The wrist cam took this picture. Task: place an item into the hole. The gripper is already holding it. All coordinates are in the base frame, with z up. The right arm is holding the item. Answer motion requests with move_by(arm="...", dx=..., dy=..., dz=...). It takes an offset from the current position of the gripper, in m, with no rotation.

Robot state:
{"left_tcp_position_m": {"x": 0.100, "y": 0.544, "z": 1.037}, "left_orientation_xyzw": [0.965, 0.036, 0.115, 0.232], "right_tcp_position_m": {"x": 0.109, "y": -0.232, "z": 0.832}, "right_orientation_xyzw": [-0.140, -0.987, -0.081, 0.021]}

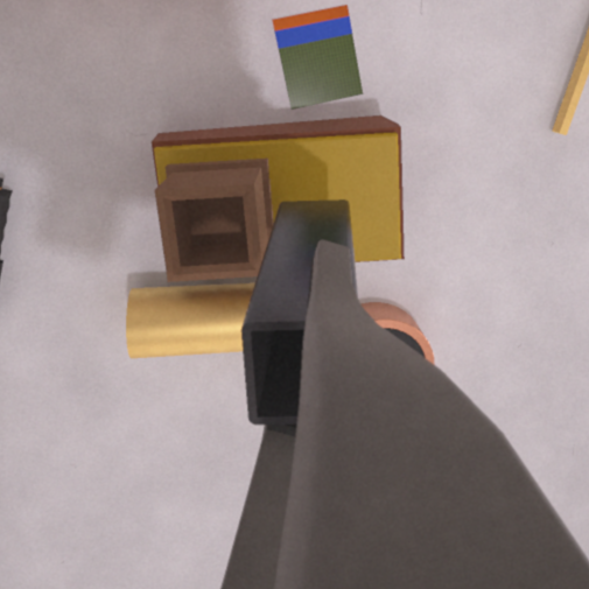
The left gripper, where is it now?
{"x": 0.100, "y": 0.544, "z": 1.037}
